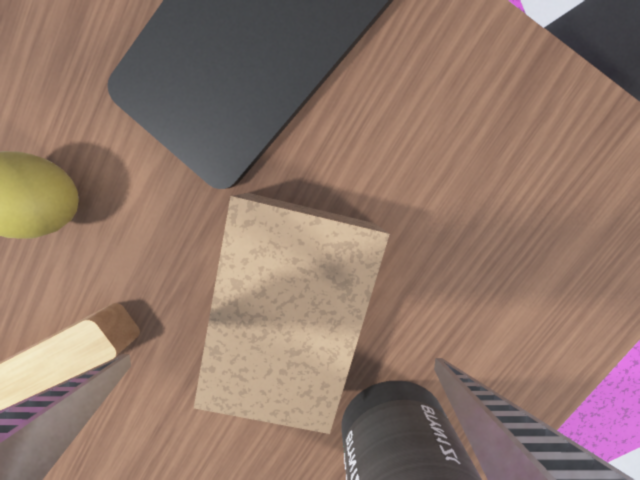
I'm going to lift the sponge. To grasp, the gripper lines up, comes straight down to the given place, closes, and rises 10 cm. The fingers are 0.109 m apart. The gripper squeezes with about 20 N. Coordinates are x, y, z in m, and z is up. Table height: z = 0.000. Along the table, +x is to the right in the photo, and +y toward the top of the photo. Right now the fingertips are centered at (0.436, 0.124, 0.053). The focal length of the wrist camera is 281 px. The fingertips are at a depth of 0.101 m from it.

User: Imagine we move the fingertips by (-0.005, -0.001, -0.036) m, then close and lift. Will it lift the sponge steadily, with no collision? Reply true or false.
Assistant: true
